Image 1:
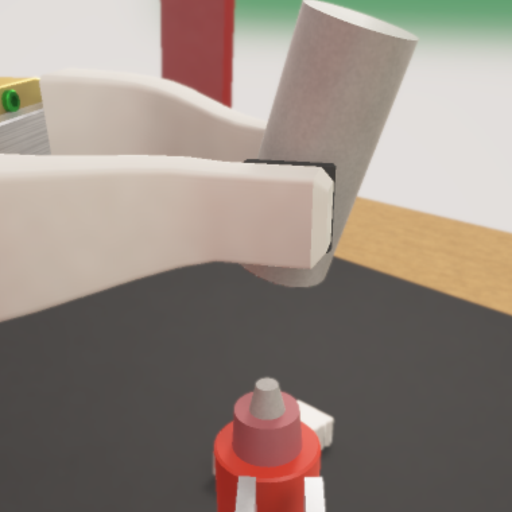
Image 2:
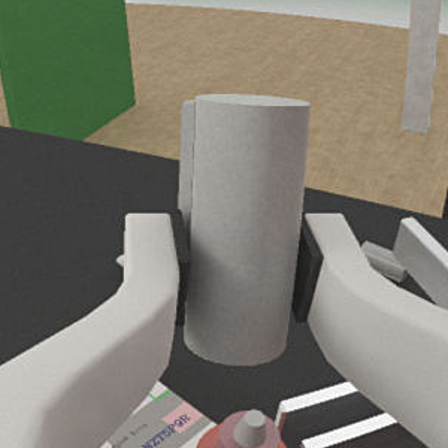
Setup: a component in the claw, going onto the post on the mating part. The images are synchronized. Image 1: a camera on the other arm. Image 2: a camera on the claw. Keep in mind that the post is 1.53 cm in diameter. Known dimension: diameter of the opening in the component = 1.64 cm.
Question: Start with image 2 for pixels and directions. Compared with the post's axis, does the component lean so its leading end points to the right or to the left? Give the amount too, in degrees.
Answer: right, 5 deg
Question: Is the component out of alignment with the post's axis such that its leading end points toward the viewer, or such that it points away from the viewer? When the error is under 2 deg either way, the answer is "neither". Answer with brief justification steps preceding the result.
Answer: If it were straight, the component would be seen about 46° from end-on
It's seen about 62° from end-on
Its rear end leans 62 - 46 = 16° away from the viewer, so its leading end points toward the viewer
Final answer: toward
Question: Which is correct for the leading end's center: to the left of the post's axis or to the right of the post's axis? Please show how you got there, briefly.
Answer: Leading end at (234,340), post at (254,418)
Gap along the axis ≈ 24.1 mm
Pushed straight on, it lands at (218,418)
Its miss has a component of 35.2 px to the left
Scale that way ≈ 4.58 px/mm
Offset = 35.2 / 4.58 = 7.7 mm
Final answer: left
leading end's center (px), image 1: (278,260)
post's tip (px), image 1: (267,384)
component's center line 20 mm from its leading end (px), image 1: (310,165)
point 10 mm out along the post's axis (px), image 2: (263,388)
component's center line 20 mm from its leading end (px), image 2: (244,240)
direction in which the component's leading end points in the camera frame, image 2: [-0.01, 0.96, 0.27]
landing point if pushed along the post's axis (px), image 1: (277,364)
